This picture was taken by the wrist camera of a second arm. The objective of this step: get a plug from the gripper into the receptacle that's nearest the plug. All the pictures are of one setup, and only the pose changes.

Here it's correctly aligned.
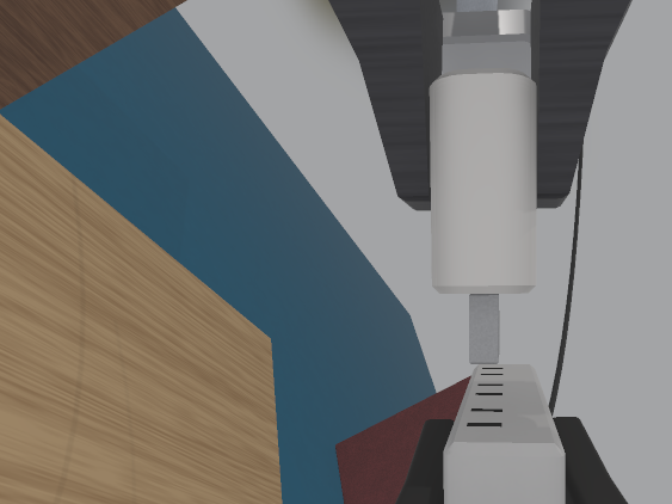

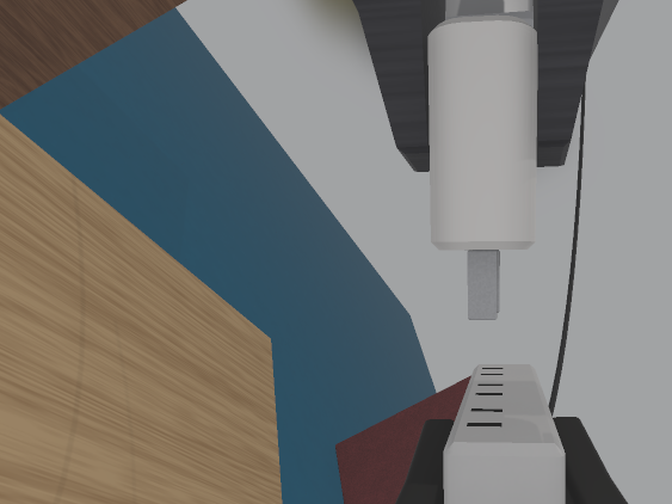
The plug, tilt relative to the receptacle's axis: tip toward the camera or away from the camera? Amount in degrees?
Away, 3.9°

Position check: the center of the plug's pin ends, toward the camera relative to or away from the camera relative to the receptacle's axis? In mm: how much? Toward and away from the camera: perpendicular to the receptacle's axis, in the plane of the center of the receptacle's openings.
Away, 2 mm

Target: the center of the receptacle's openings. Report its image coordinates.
(485, 417)

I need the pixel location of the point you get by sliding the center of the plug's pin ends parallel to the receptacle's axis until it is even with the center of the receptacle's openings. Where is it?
(485, 414)
